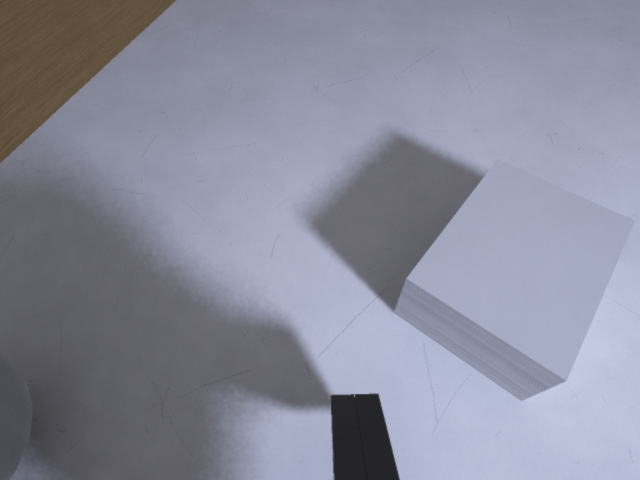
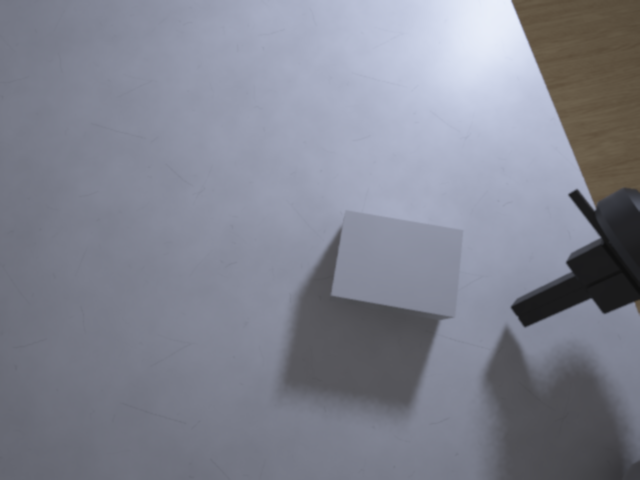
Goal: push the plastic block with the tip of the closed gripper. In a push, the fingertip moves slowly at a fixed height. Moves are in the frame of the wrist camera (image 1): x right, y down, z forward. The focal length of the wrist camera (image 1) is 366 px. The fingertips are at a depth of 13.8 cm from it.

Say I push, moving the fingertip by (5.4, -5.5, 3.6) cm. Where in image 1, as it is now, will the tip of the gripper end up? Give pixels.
(460, 264)

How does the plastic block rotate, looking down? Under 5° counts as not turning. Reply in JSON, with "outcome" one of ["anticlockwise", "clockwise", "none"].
{"outcome": "clockwise"}
